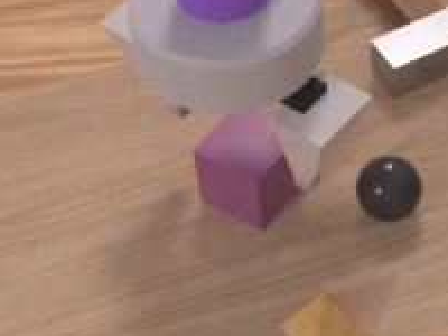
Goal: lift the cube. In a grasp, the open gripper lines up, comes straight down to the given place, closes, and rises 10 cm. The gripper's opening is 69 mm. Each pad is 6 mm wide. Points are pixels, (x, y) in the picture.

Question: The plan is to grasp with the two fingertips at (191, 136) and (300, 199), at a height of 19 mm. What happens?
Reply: It's held firmly, and lifts cleanly.
